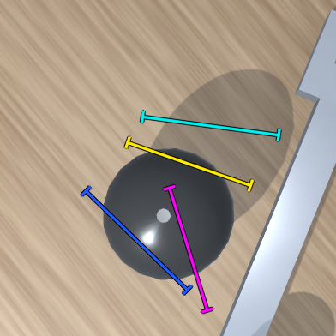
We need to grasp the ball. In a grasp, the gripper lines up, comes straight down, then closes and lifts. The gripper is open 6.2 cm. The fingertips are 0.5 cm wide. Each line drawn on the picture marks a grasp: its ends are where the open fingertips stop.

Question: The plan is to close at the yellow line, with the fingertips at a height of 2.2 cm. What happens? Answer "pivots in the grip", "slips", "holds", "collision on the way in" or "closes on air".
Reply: slips
